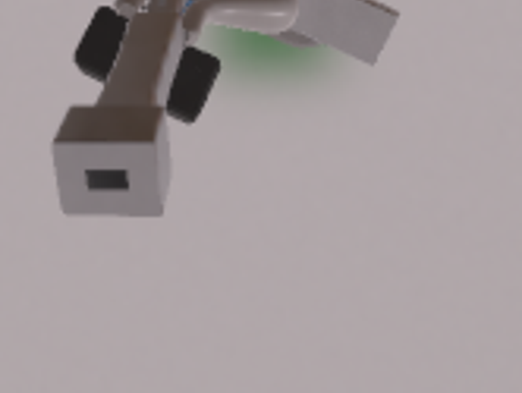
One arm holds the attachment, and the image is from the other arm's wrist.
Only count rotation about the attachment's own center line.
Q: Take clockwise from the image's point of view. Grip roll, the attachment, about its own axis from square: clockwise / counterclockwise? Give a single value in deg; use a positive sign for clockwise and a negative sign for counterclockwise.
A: -26.2

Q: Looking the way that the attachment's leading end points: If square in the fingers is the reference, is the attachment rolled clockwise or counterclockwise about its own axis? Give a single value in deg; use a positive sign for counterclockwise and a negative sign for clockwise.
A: -26.2

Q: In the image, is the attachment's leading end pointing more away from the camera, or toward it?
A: Toward
